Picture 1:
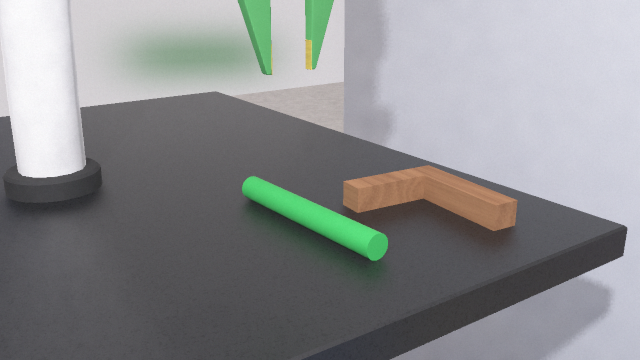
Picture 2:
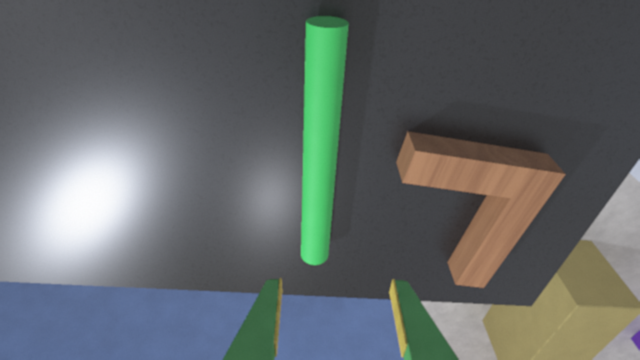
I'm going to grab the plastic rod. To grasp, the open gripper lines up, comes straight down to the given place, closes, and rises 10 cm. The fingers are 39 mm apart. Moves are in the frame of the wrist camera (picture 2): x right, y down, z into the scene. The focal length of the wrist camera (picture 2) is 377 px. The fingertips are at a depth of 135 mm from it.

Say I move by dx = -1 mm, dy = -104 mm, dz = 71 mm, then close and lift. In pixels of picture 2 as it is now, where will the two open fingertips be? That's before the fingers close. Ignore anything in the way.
(294, 58) and (365, 60)

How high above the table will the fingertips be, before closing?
7 mm

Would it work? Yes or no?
Yes

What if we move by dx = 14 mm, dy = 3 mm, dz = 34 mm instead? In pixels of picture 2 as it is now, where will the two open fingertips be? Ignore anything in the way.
(320, 271) and (406, 271)

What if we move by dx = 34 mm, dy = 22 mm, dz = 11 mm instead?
(373, 334) and (473, 335)

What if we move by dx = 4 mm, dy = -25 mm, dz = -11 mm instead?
(289, 218) and (408, 220)

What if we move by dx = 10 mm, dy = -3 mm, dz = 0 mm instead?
(310, 275) and (419, 276)

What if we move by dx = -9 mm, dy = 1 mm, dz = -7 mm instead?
(253, 291) and (368, 292)

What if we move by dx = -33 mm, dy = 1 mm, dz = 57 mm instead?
(229, 255) and (305, 256)

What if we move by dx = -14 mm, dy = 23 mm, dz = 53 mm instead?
(265, 300) and (343, 301)

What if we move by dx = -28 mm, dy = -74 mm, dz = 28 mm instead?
(224, 94) and (314, 96)
